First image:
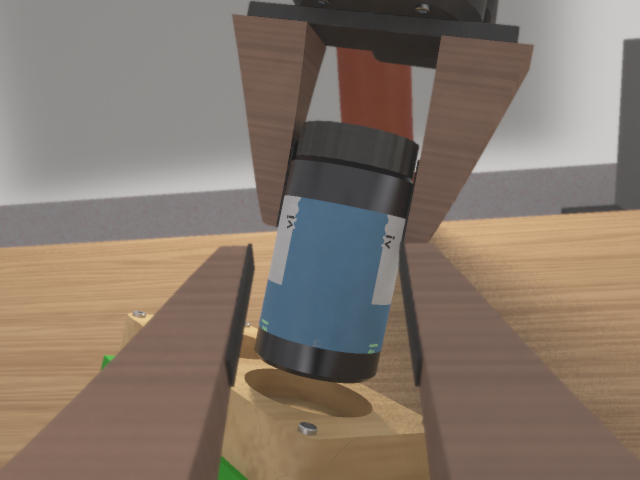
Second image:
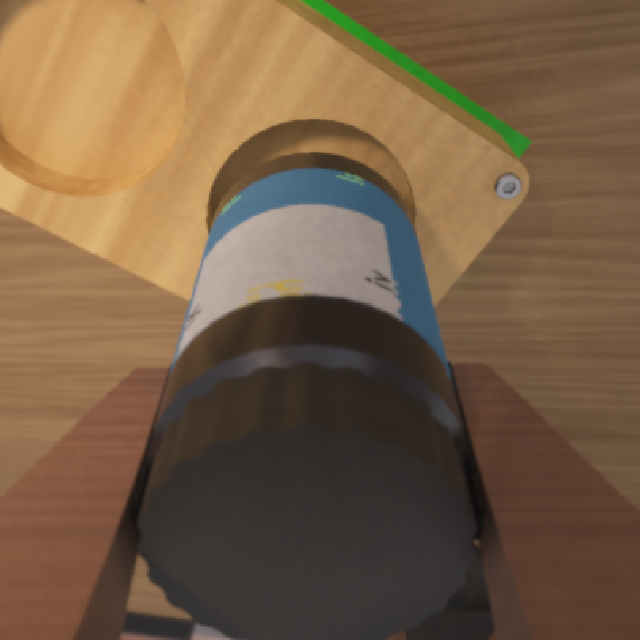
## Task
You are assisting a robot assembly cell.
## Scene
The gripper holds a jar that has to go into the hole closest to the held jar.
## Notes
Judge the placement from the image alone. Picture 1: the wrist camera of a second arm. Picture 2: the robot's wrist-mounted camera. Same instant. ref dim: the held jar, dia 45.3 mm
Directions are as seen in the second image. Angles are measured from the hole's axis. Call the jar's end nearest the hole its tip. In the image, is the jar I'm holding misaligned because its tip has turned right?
Yes
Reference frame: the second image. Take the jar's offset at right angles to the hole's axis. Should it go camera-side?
Yes.
